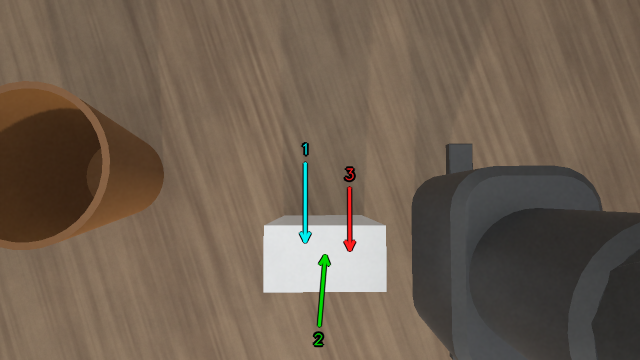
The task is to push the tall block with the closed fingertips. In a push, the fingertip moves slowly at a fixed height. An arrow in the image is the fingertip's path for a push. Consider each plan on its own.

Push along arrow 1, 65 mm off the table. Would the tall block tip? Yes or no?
Yes

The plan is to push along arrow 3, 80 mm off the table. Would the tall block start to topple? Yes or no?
Yes
